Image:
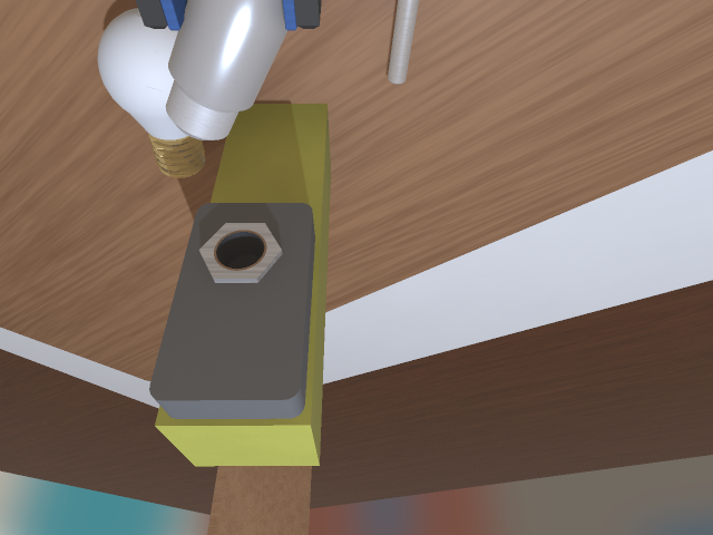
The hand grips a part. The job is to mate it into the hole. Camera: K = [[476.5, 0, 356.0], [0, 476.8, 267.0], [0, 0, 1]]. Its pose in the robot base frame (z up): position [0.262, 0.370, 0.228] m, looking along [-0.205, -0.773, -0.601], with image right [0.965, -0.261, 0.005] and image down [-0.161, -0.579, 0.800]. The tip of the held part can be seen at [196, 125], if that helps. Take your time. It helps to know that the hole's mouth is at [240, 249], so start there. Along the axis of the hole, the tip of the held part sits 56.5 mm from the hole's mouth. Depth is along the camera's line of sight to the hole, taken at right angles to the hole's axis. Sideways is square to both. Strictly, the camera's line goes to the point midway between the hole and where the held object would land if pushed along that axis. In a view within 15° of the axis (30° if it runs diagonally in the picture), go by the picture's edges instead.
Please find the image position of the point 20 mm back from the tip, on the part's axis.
[221, 60]
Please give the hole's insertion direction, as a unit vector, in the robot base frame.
[-0.26, -0.96, 0.00]
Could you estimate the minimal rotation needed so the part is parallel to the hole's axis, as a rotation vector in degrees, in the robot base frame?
[6, -2, 31]
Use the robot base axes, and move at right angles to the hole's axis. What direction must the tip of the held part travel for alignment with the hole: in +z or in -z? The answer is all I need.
-z
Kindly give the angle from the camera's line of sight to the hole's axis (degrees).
41 degrees
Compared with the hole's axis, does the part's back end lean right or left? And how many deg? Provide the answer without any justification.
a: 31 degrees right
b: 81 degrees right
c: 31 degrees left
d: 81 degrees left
a
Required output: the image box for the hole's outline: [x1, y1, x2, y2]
[216, 231, 264, 268]
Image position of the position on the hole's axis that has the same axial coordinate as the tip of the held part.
[200, 118]
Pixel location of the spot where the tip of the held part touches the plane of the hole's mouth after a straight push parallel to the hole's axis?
[237, 255]
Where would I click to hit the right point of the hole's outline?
[263, 243]
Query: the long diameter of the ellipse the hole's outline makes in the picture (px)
49 px
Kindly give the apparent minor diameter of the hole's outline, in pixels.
36 px
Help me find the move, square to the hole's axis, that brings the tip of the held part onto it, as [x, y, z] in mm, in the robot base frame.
[0.6, -0.2, -2.8]
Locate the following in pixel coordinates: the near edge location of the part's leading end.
[199, 139]
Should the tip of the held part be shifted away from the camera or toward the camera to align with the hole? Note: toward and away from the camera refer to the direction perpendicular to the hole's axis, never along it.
Away
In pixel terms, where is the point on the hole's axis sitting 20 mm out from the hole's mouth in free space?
[228, 211]
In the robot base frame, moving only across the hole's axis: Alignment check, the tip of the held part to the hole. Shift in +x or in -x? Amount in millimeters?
+x, 1 mm
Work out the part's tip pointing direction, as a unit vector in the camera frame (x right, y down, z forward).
[-0.52, 0.59, 0.62]
